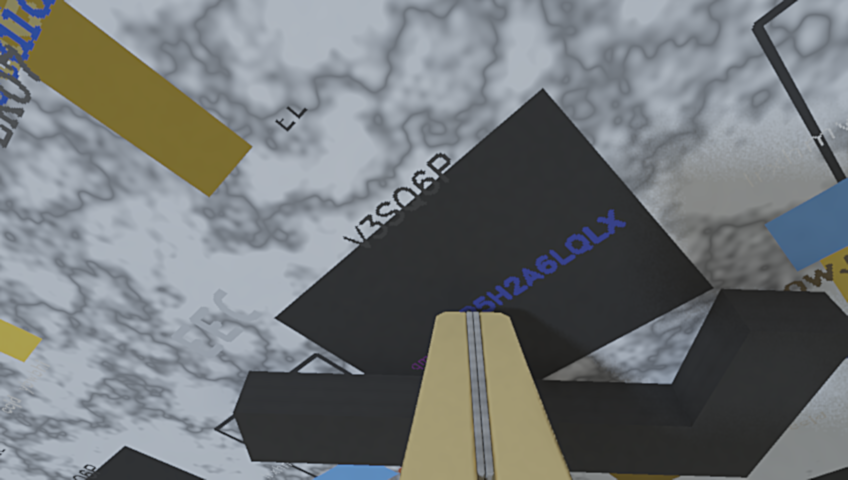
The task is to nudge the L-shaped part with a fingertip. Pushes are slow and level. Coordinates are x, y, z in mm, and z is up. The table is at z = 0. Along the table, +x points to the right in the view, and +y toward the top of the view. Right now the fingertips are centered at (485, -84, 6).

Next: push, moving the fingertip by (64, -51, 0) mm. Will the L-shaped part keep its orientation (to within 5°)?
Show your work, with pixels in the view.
The push goes from (472, 318) to (697, 454).
In the view, it goes mostly right.
The center of mass is at (545, 413).
The push's line passes above the center of mass.
Pushing right, above the center of mass, turns it clockwise.
Answer: No

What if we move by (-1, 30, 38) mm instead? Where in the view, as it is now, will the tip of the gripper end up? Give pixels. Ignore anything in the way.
(502, 372)

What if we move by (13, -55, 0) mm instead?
(505, 458)

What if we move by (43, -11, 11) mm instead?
(684, 398)
